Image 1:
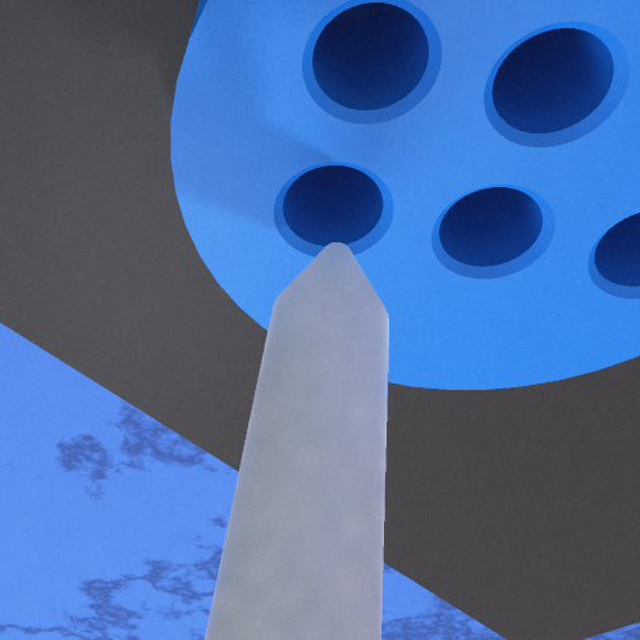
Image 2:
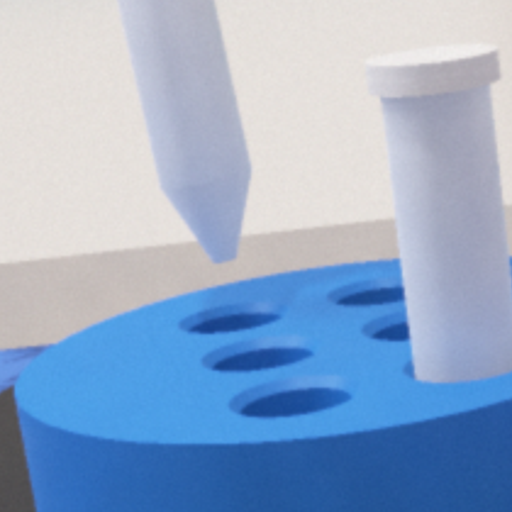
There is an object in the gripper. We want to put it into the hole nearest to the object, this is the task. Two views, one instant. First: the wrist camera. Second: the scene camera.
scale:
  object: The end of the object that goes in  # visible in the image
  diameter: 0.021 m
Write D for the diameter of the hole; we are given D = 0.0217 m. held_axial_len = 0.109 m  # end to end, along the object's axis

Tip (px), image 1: (337, 252)
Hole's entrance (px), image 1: (333, 212)
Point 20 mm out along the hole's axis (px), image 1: (338, 273)
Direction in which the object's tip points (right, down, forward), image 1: [0.20, -0.61, 0.77]
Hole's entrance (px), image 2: (233, 317)
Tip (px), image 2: (225, 260)
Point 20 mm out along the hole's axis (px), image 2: (220, 232)
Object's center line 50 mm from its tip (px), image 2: (175, 41)
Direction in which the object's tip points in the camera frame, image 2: [0.20, 0.97, 0.17]
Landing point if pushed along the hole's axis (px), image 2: (233, 317)
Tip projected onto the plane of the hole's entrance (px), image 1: (333, 213)
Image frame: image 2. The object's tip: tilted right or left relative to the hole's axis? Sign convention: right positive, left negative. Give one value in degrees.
4
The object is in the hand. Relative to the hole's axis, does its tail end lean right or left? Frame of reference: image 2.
Left
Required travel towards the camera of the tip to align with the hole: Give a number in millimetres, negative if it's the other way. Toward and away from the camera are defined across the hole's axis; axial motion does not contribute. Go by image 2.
-0.1
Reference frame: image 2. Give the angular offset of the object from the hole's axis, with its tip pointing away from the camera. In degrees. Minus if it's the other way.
-7
